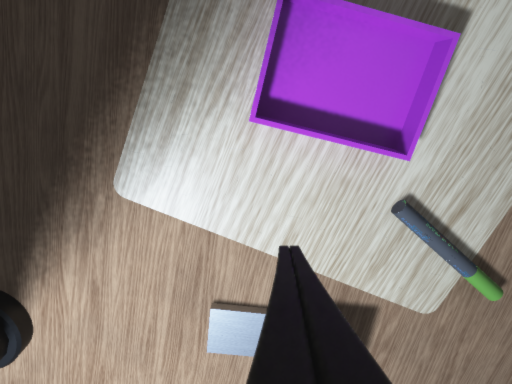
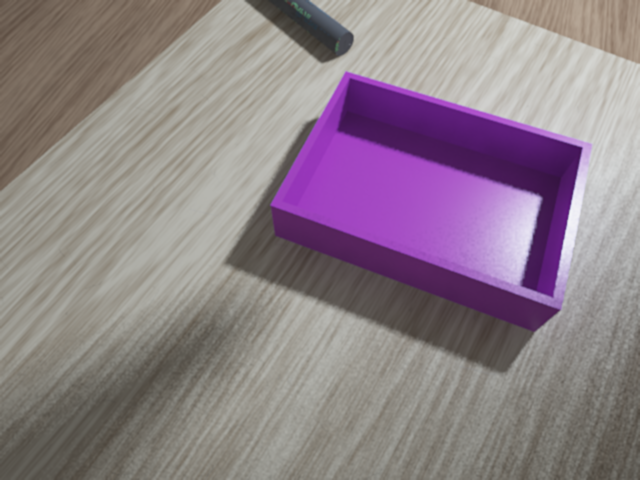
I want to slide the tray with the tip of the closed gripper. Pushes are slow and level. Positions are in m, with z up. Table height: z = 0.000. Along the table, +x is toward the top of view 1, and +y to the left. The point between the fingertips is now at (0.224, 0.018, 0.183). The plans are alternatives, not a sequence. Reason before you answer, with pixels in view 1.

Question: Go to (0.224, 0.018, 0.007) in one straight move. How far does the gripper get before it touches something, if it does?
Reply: Path of the gripper's tip: (288, 263) to (269, 157)
Height above the table: 0.183 m to 0.007 m
Nothing is in the way.
Answer: All the way

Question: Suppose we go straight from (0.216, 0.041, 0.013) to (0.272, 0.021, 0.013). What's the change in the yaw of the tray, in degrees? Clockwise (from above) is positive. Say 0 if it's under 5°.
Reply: Center of mass: (344, 79)
Path: (242, 168) to (267, 100)
Looking along the push, its line passes 0.052 m left of the center of mass.
Pushing on the left turns it clockwise.
Answer: 14

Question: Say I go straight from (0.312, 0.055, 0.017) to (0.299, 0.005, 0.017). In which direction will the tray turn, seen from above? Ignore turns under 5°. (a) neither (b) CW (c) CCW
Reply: Center of mass: (344, 79)
Path: (222, 44) to (288, 63)
The line of the push goes through the center of mass.
That leaves almost no lever to turn it.
Answer: a

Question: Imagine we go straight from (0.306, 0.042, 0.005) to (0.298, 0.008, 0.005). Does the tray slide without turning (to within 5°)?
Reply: Center of mass: (344, 79)
Path: (240, 54) to (283, 65)
Looking along the push, its line passes 0.001 m right of the center of mass.
That leaves almost no lever to turn it.
Answer: Yes.

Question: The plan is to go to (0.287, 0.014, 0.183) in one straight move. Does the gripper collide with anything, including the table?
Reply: Path of the gripper's tip: (288, 263) to (308, 73)
Height above the table: 0.183 m to 0.183 m
Nothing is in the way.
Answer: No
